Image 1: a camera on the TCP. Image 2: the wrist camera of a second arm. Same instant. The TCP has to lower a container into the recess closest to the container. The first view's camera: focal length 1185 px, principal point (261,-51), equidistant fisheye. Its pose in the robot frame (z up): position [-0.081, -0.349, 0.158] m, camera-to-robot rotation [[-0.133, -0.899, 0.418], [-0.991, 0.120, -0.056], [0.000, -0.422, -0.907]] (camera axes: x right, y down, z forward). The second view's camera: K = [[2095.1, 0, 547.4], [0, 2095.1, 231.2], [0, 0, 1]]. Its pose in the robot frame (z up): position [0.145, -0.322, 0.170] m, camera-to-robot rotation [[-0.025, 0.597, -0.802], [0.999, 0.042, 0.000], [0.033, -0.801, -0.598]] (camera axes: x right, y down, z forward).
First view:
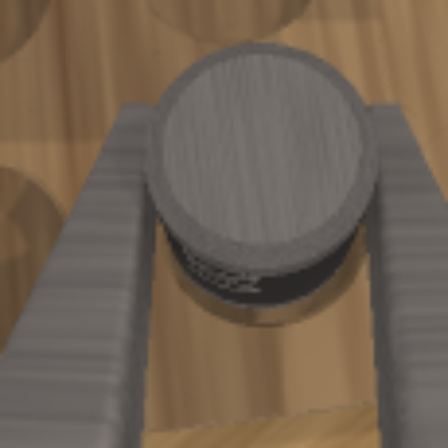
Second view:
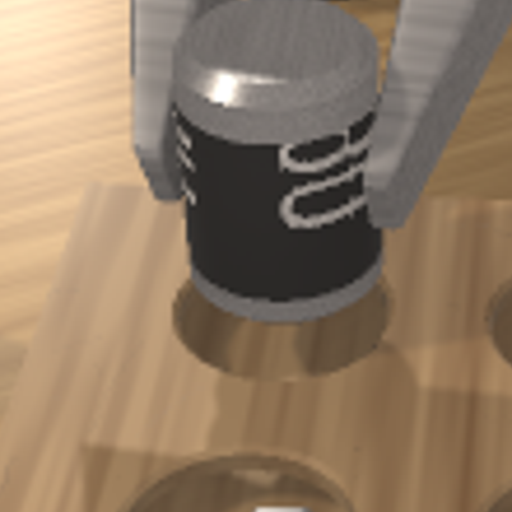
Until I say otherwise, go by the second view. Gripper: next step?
It's lined up and straight, so guide it straight in.
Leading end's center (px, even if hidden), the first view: (260,219)
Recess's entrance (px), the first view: (264,222)
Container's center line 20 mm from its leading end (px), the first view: (261,179)
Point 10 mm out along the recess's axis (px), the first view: (264,205)
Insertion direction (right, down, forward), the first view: [0.00, 0.42, 0.91]
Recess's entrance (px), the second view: (284,308)
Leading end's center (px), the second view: (287,274)
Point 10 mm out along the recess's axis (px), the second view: (280,242)
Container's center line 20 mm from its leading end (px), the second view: (280,134)
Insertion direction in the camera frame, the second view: [-0.03, 0.80, 0.60]
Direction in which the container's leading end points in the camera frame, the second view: [-0.03, 0.80, 0.60]
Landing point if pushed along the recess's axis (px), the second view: (289,306)
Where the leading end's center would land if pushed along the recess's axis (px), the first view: (260,227)
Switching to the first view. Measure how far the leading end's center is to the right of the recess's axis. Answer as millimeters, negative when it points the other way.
0
